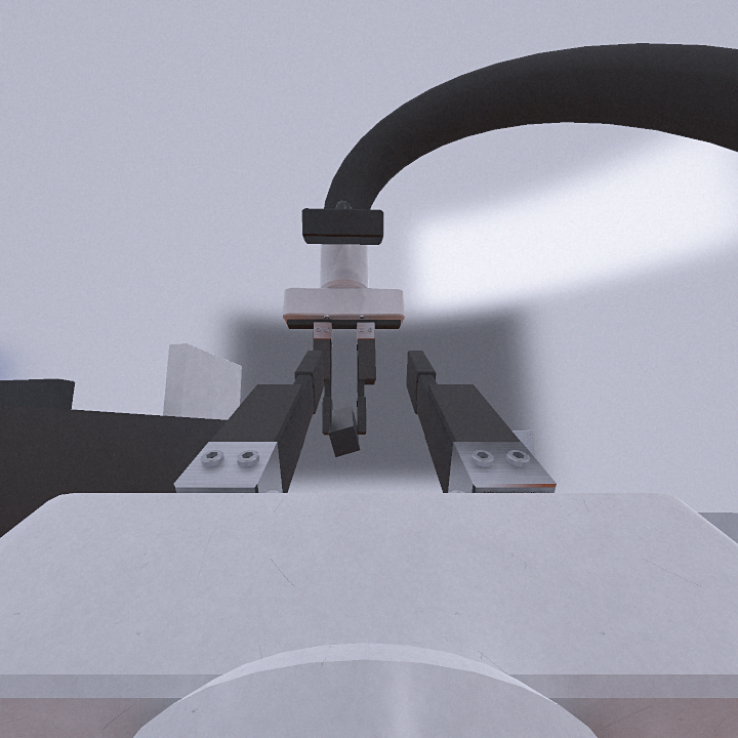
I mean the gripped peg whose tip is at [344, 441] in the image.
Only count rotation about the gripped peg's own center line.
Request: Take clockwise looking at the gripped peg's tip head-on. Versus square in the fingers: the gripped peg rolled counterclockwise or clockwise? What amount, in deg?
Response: 16° counterclockwise
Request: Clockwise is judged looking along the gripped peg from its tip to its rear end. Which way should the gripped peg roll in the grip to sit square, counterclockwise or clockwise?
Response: Clockwise
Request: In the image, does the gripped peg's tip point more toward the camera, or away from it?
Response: Toward
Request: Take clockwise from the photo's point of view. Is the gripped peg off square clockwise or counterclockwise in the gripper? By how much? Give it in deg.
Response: 16° counterclockwise
